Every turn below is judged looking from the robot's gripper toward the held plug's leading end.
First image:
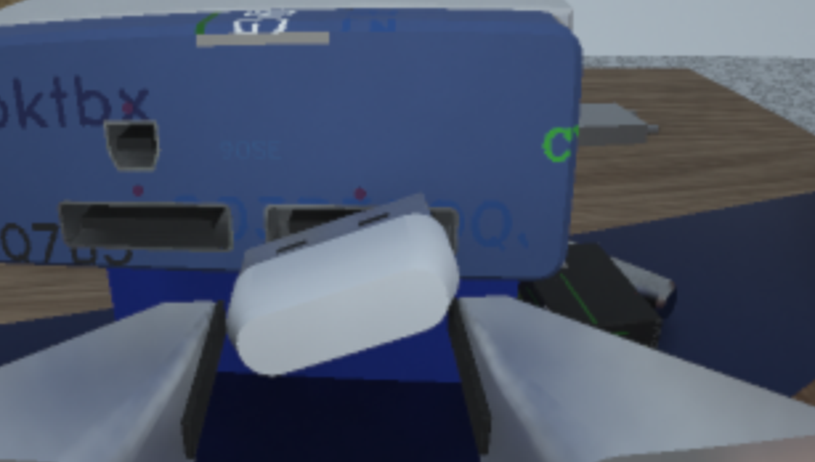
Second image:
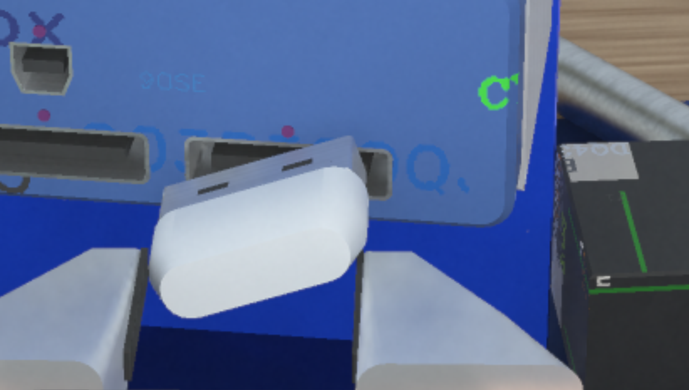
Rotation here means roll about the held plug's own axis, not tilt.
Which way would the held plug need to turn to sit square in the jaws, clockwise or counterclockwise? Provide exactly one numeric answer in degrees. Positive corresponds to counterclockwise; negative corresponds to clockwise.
-18

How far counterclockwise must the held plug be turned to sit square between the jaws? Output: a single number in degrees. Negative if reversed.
-18

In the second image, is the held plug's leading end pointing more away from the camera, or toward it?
away
